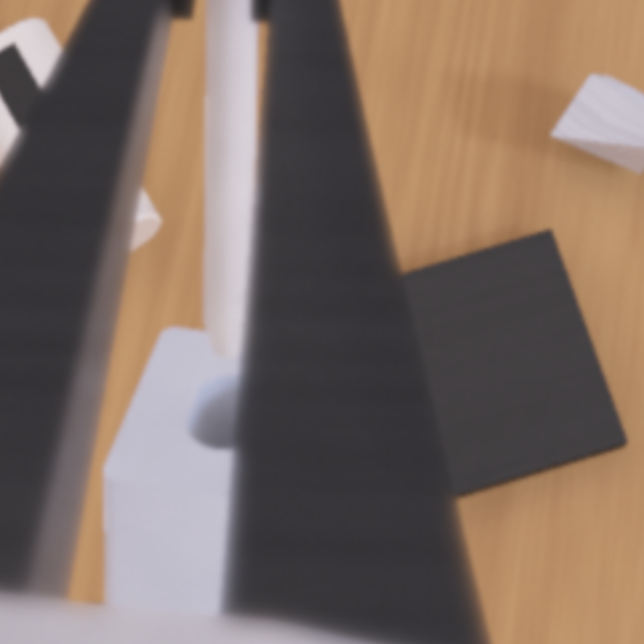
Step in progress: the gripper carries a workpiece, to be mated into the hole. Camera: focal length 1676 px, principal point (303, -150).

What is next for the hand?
Roll the workpiece 10° clockwise, as seen from its tail end. Then guide it straight in.

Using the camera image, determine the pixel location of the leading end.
(227, 341)

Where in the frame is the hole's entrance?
(230, 411)

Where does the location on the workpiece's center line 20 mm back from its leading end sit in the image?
(230, 167)

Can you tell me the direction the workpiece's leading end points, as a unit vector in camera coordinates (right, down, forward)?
[-0.03, 0.93, 0.37]

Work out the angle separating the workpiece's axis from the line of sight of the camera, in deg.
52

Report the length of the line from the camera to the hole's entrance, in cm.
17.9 cm

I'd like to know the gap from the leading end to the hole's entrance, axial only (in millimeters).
9.3

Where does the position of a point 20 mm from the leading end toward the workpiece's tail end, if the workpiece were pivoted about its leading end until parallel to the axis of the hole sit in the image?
(230, 166)

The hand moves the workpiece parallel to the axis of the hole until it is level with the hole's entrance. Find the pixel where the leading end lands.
(226, 417)
